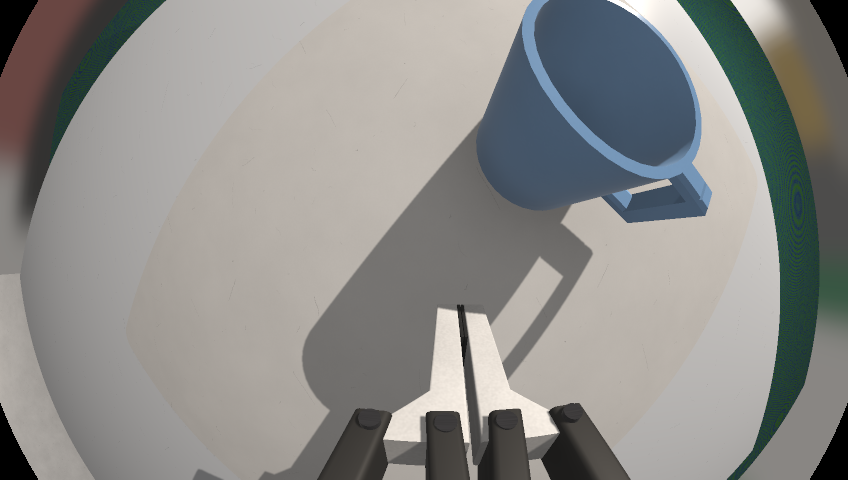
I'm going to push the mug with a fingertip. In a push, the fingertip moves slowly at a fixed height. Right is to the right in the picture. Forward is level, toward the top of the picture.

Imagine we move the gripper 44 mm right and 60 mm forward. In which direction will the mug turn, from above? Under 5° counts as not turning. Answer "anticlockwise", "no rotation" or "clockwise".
no rotation

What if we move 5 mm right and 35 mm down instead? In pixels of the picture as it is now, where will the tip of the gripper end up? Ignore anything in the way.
(462, 299)

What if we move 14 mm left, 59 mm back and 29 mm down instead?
(421, 412)

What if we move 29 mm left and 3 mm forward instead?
(374, 311)

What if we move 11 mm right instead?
(490, 318)
